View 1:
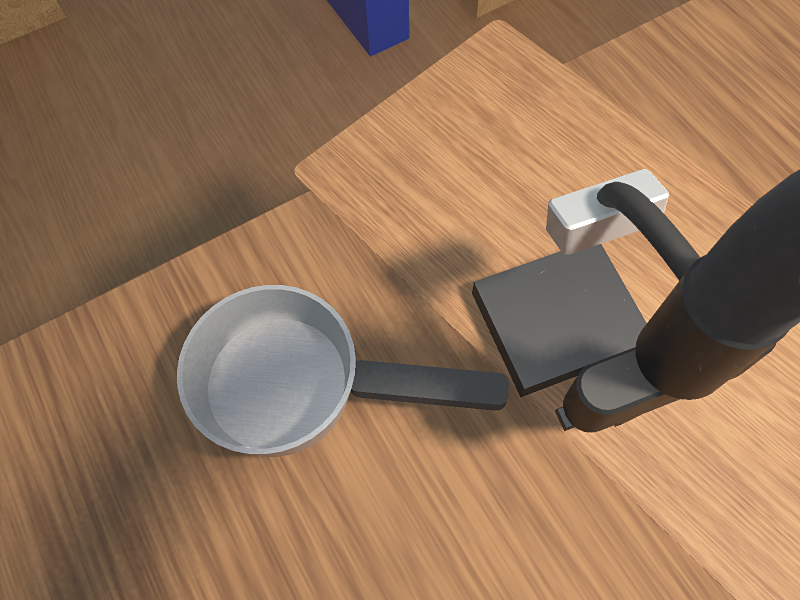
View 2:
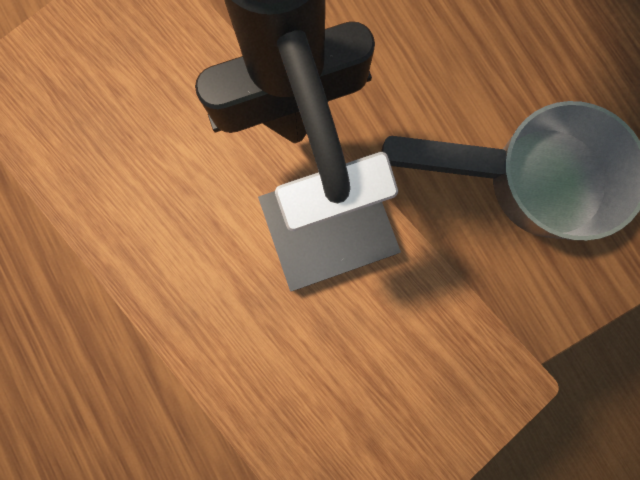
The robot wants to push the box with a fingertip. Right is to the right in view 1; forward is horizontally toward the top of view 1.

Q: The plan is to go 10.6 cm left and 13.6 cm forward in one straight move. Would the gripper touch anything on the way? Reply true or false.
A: true
